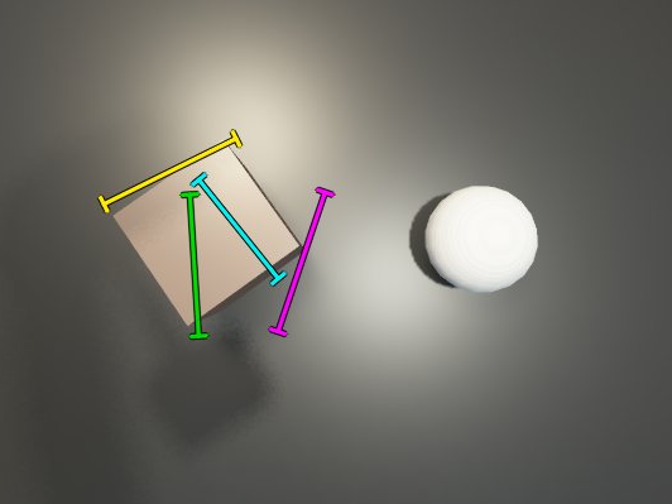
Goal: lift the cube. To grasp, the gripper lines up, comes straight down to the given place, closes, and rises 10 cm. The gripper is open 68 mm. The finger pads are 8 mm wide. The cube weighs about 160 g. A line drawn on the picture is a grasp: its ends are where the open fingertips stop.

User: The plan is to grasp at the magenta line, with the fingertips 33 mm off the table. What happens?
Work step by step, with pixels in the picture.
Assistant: Open fingertips: (278, 331) and (325, 192)
Way in: clear.
The fingers overlap it by 23 mm from their tips.
They meet a corner or a slope.
That's too steep for friction to hold.
Answer: It slips out as the fingers close.
